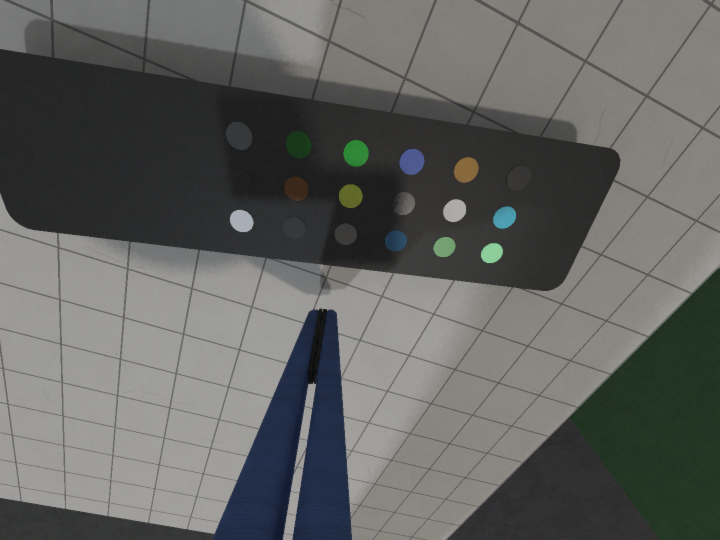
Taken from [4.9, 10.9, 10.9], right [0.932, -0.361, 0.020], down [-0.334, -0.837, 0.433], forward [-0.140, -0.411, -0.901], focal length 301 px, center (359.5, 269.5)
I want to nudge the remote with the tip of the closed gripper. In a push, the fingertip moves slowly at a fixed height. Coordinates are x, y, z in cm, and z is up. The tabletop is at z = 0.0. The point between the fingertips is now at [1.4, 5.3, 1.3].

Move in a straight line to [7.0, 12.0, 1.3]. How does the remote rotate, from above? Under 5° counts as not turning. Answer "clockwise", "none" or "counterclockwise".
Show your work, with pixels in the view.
The push goes from [323, 314] to [412, 49].
In the view, it goes mostly up.
The center of mass is at [313, 184].
The push's line passes right of the center of mass.
Pushing up, right of the center of mass, turns it counterclockwise.
Answer: counterclockwise
